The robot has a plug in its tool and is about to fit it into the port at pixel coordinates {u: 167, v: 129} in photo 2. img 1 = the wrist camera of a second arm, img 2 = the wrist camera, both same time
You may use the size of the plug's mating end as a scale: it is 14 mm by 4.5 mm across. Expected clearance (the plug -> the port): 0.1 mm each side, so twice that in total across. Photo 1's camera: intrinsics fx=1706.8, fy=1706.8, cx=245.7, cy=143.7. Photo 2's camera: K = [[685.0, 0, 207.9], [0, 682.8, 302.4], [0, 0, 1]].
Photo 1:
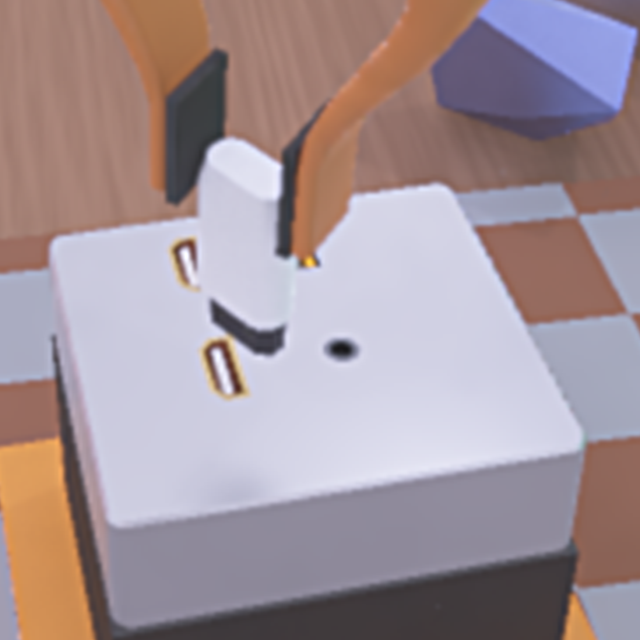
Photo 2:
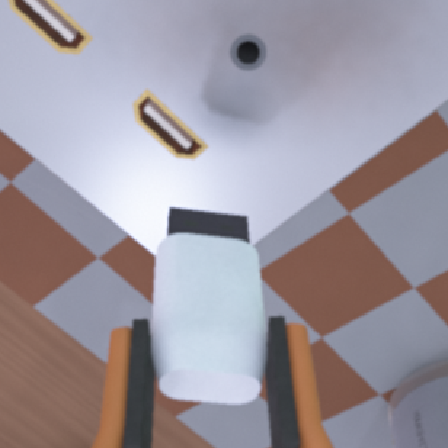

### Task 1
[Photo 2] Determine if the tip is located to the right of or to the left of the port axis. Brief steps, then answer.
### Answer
Tip at (206, 220), port at (167, 129)
Gap along the axis ≈ 18.7 mm
Pushed straight in, it lands at (215, 168)
Its miss has a component of 55.3 px to the right
Scale that way ≈ 5.12 px/mm
Offset = 55.3 / 5.12 = 10.8 mm
Answer: right
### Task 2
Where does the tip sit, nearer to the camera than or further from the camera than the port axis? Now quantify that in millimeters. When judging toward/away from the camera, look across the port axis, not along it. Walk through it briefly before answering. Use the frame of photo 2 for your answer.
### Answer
Photo 2: tip at (206, 220), port at (167, 129)
Photo 1: tip at (242, 332), port at (222, 368)
Let g be the gap along the axis, d the offset away from photo 2's camera, and s the offset to the right in photo 2
s ≈ 10.8 mm
In photo 2 it looks 12.9 mm out along the axis: 0.46 g + 0.89 d - 0.08 s = 12.9
In photo 1 it looks 5.7 mm out along the axis: 0.73 g - 0.47 d - 0.49 s = 5.7
Solving: g = 18.8 mm, d = 5.8 mm
Answer: 5.8 mm further
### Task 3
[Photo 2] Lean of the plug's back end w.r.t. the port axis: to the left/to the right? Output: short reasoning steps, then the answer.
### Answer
Tip at (206, 220)
30 mm back along its center line: (209, 349)
If it were straight, that would be at (187, 333)
The difference has a component of 25.7 px to the right
At about 6.81 px/mm, that's 25.7 / 6.81 = 3.8 mm
Its back end leans asin(3.8 / 30) = 7° that way, so its tip points to the left
Answer: right
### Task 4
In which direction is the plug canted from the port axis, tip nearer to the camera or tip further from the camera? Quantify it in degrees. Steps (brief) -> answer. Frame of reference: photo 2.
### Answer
Tip at (206, 220)
30 mm back along its center line: (209, 349)
If it were straight, that would be at (187, 333)
The difference has a component of 12.2 px further from the camera
At about 4.95 px/mm, that's 12.2 / 4.95 = 2.5 mm
Its back end leans asin(2.5 / 30) = 5° that way, so its tip points nearer to the camera
Answer: 5° nearer
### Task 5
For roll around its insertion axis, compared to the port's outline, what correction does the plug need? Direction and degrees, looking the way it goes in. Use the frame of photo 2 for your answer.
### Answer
Clockwise 35°
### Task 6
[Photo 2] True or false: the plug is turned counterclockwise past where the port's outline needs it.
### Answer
True
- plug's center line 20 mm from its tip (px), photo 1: (246, 247)
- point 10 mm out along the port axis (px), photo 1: (222, 324)
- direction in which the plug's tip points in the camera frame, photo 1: [-0.03, 0.72, 0.69]
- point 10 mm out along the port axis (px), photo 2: (160, 154)
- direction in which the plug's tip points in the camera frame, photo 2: [-0.02, -0.72, 0.69]
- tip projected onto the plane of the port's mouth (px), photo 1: (242, 416)
